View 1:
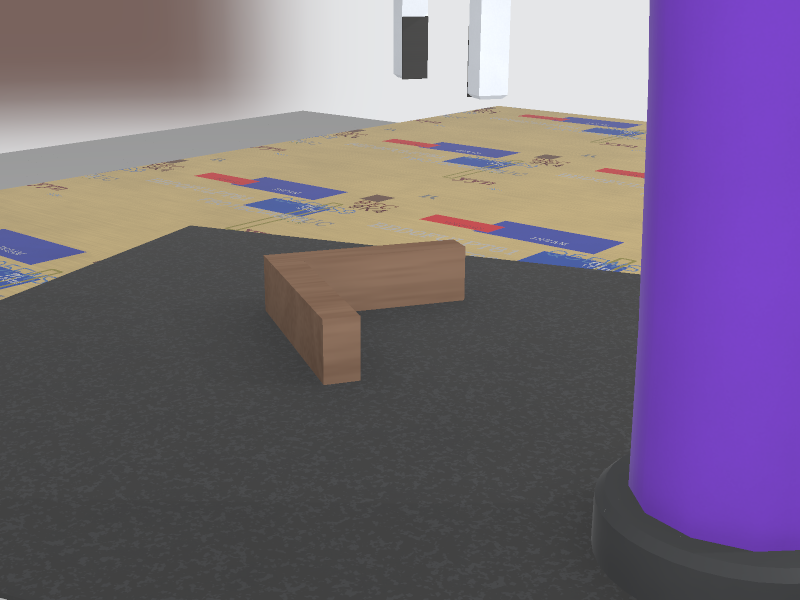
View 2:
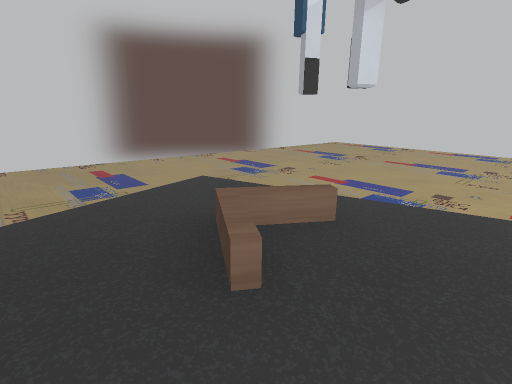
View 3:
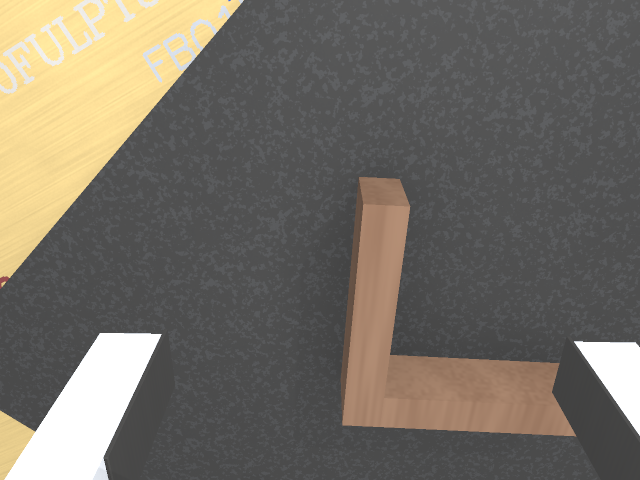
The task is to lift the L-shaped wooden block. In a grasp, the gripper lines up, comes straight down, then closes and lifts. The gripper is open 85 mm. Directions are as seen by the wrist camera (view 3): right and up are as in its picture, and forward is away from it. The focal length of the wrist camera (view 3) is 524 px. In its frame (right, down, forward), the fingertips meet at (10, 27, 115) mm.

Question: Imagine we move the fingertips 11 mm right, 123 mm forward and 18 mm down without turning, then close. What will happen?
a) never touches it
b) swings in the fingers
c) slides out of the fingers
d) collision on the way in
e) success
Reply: e

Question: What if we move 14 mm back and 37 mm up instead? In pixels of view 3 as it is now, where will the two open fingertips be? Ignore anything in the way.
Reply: (152, 183) and (590, 191)

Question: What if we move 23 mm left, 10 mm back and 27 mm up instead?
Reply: (41, 233) and (465, 240)

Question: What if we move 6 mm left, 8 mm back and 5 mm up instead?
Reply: (132, 341) and (546, 348)

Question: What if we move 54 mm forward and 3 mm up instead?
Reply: (218, 311) and (482, 316)

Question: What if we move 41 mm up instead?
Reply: (171, 172) and (558, 179)
